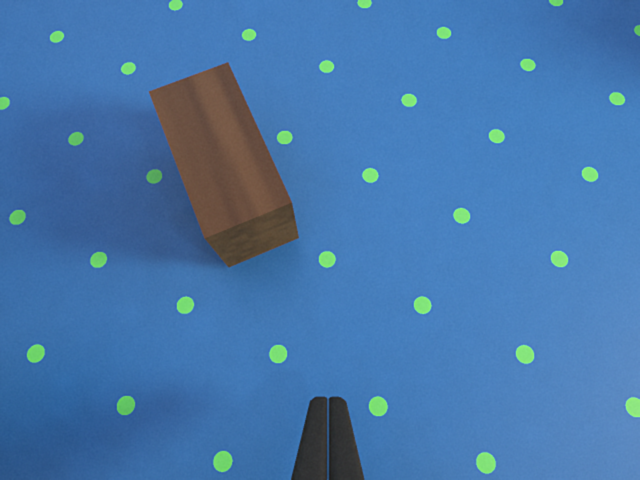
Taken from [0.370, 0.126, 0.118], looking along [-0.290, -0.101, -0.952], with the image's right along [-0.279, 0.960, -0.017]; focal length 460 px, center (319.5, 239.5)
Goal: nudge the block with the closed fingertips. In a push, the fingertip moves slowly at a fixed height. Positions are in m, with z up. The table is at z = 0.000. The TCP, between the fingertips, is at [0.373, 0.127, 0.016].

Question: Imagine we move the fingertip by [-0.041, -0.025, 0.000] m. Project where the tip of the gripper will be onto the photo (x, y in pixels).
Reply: [274, 201]

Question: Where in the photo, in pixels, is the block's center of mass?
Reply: [228, 169]

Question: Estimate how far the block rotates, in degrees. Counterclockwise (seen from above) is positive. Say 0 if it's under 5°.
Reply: 7

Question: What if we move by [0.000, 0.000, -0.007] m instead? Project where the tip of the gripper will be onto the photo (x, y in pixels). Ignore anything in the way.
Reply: [328, 404]

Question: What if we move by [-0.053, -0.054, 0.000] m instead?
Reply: [180, 130]

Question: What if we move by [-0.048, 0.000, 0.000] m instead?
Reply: [383, 199]
